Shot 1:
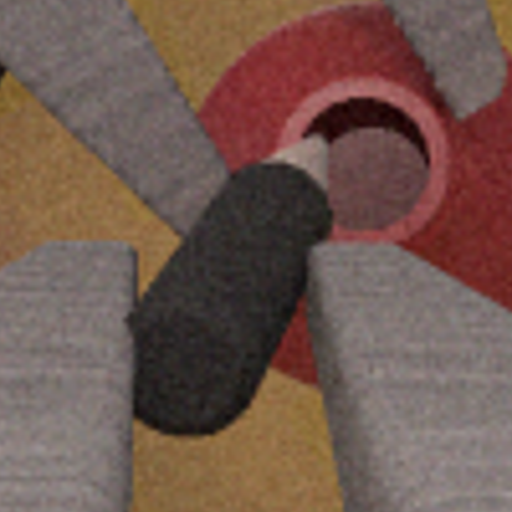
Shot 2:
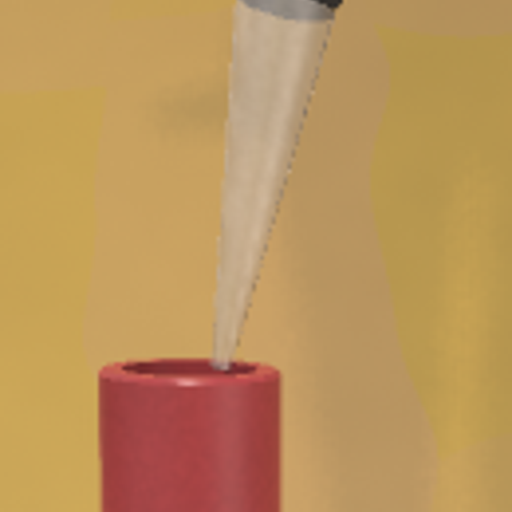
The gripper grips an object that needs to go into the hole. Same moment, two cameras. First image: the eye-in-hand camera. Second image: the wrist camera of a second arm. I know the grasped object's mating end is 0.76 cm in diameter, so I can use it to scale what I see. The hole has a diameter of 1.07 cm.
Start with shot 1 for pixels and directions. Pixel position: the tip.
x=317, y=144
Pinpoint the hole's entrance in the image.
x=362, y=164
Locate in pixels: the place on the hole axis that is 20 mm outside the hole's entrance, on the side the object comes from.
x=354, y=143
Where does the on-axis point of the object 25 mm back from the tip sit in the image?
x=278, y=209
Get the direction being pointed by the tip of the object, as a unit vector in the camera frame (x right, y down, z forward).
[0.07, -0.24, 0.97]
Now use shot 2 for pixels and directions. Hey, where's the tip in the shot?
x=220, y=369
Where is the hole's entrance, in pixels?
x=190, y=368
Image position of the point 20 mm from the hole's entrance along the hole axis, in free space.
x=188, y=100
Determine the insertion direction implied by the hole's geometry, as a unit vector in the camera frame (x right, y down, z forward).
[-0.02, 0.95, 0.31]
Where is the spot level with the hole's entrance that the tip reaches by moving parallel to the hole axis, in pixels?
x=220, y=373
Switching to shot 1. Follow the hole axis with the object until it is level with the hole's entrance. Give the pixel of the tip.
x=317, y=144
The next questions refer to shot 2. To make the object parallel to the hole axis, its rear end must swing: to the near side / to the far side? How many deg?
11° to the near side
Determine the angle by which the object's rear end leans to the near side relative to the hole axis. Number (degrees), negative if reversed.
-11
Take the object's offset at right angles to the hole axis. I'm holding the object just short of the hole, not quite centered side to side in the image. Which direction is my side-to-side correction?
Leftward.
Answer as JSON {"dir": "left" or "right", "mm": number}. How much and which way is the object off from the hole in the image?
{"dir": "right", "mm": 2}
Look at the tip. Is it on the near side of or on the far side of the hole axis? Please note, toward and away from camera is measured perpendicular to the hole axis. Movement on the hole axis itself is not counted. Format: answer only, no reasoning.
Near side
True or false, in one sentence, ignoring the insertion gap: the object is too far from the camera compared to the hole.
False, it is not too far from the camera.
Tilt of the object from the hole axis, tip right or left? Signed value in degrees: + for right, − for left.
-11
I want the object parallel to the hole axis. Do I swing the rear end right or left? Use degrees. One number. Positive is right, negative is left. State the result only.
-11
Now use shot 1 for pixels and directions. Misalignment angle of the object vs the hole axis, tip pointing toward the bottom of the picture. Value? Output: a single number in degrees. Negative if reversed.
-15
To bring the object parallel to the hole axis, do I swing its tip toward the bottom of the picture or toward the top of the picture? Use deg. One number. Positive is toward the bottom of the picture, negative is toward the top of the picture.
15
